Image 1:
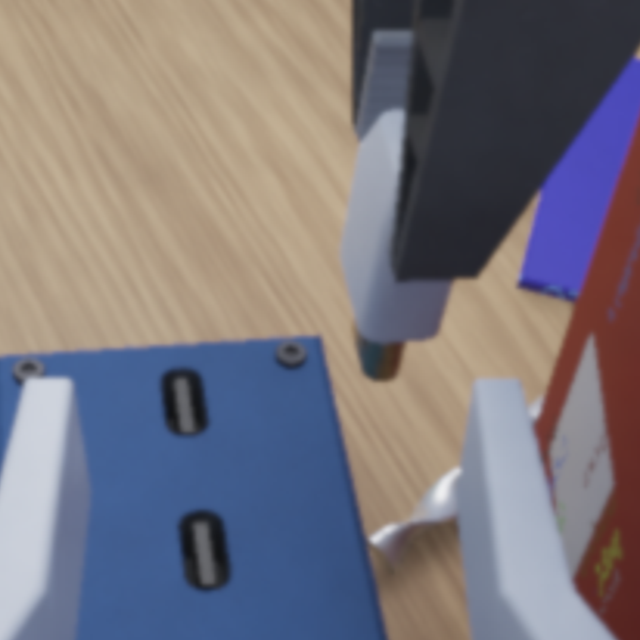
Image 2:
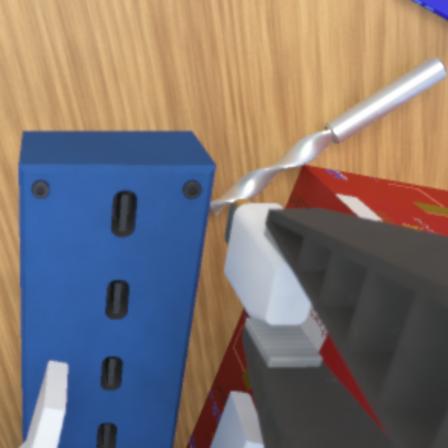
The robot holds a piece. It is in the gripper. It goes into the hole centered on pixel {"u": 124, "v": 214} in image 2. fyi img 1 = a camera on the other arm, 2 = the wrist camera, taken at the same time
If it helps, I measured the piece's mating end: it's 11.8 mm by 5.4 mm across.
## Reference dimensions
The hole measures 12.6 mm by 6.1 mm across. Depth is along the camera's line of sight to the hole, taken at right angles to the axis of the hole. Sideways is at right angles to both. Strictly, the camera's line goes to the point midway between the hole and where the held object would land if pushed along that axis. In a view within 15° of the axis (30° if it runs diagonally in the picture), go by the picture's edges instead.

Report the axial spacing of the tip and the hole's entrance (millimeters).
7 mm
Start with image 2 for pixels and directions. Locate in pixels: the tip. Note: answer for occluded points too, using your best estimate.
(237, 221)
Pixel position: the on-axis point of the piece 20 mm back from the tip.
(265, 259)
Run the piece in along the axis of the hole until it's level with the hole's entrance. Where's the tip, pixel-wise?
(230, 210)
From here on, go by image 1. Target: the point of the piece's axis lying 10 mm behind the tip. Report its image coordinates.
(386, 299)
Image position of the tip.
(374, 350)
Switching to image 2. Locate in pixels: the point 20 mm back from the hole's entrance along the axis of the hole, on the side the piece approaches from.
(133, 249)
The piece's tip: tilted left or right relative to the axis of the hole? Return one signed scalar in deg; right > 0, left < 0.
-2
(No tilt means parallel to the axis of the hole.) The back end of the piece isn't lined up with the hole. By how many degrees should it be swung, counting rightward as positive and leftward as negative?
-2°
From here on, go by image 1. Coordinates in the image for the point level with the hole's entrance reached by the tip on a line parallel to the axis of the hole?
(369, 383)
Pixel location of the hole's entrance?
(184, 401)
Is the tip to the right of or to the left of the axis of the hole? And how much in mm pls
Right, 25 mm
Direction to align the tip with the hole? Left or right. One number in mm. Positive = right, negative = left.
-25
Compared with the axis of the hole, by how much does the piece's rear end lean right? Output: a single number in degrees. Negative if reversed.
+2
